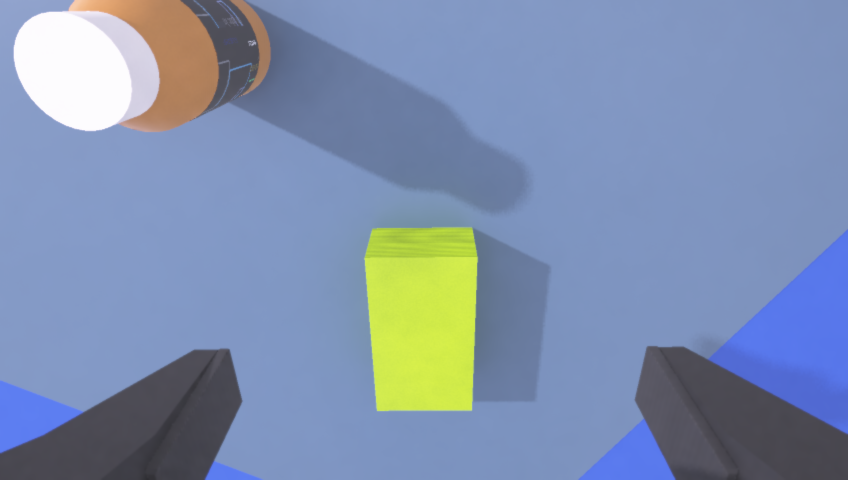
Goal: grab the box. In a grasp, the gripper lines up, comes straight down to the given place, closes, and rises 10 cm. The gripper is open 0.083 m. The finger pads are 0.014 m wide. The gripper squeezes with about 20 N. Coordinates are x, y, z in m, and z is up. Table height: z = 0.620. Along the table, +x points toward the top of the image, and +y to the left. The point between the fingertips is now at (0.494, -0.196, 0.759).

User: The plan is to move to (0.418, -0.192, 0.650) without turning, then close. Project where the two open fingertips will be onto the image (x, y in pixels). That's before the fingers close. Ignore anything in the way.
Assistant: (338, 339) and (511, 338)

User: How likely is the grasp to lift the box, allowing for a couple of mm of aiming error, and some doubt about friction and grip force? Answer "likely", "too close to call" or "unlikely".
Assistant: too close to call

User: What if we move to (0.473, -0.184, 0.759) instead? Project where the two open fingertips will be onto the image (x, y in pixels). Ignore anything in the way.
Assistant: (200, 445) and (567, 444)

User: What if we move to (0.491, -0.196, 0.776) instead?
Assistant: (205, 452) and (674, 451)

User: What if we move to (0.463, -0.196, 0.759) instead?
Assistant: (259, 474) and (613, 474)

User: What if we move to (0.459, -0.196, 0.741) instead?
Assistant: (282, 427) and (588, 427)

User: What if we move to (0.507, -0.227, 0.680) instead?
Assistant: (404, 187) and (649, 184)

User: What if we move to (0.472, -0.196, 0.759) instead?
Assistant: (253, 448) and (620, 447)

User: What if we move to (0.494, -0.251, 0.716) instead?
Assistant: (484, 272) and (777, 269)
